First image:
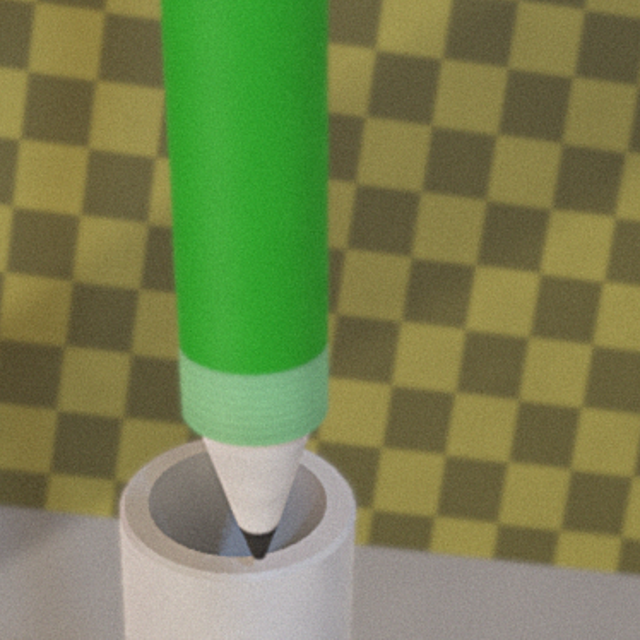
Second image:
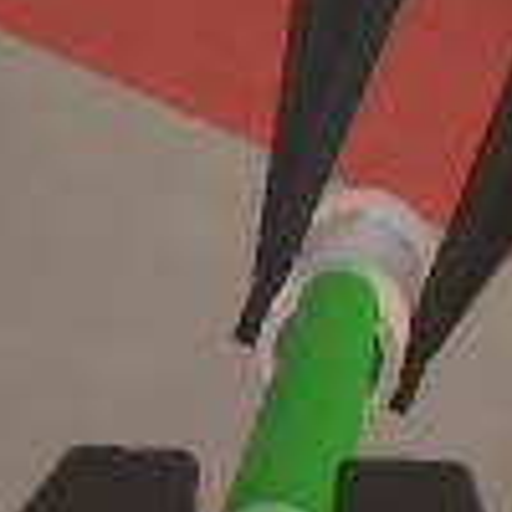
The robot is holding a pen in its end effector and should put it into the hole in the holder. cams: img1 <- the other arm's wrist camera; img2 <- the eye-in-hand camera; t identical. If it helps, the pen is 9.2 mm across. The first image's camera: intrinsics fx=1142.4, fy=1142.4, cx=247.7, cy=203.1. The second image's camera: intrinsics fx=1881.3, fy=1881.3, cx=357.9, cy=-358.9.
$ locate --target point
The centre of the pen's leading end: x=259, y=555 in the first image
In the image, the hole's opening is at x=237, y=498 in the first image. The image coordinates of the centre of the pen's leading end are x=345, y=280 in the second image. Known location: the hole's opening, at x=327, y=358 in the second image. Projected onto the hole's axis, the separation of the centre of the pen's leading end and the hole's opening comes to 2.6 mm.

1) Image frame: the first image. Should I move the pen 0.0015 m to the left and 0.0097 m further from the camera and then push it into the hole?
Yes. It's already straight, so go ahead.
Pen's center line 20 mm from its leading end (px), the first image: x=251, y=283
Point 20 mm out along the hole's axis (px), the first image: x=236, y=255
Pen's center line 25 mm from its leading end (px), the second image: x=333, y=329
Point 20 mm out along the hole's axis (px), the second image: x=312, y=401
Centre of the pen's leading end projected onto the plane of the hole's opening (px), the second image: x=347, y=276
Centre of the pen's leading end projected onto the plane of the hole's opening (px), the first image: x=259, y=586
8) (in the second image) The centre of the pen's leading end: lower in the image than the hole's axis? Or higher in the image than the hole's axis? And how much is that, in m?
Higher, 0.0096 m
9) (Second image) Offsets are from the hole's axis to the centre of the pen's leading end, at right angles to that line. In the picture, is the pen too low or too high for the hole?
It's too high in the picture.
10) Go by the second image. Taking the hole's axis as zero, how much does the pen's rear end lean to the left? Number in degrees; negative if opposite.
-1.4
